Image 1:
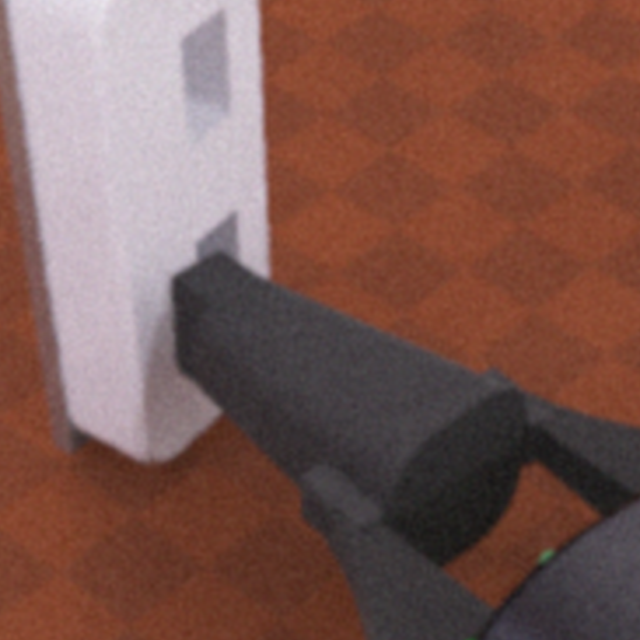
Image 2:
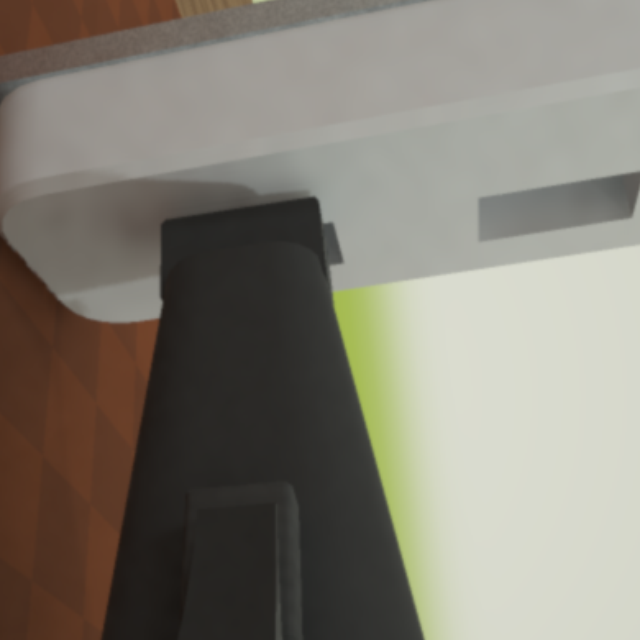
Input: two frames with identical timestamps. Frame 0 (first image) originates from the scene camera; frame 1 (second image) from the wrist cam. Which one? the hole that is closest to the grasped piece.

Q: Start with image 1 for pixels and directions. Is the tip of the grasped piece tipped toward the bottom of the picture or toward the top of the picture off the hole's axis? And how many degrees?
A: Up, 6°
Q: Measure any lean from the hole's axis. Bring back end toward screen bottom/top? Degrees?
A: Toward screen top, 6°
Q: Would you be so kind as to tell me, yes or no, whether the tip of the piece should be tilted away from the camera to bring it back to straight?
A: No
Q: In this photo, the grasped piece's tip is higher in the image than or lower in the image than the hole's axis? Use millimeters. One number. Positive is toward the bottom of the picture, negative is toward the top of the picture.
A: 8
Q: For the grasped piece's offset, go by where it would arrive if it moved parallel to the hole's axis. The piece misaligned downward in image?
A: Yes
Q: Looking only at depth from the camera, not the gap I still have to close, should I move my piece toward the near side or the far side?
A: Toward the far side.
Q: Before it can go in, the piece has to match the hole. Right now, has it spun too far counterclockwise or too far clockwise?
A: clockwise
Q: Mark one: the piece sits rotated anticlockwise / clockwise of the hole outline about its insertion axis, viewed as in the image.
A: clockwise
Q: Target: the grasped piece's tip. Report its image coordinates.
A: [196, 309]
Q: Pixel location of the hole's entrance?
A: [219, 272]
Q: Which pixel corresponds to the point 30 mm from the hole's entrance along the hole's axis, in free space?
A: [343, 333]
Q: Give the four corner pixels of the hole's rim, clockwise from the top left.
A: [195, 243], [236, 207], [241, 300], [202, 335]
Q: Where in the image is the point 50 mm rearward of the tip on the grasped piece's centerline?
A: [377, 434]
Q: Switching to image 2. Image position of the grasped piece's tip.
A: [246, 235]
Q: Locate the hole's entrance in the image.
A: [266, 255]
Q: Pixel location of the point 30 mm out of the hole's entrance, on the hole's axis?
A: [278, 430]
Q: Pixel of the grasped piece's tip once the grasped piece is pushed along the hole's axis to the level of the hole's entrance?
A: [245, 222]
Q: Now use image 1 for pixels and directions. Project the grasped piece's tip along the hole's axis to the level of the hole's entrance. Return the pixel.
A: [187, 304]
